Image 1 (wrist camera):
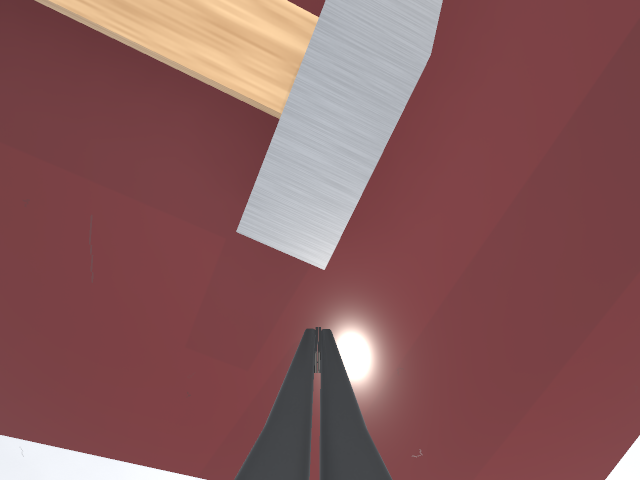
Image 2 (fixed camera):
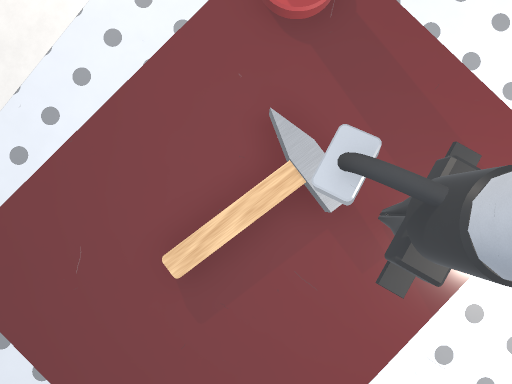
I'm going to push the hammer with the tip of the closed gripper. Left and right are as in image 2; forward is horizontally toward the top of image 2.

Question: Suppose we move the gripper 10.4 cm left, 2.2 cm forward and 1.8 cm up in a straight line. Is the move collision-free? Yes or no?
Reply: No
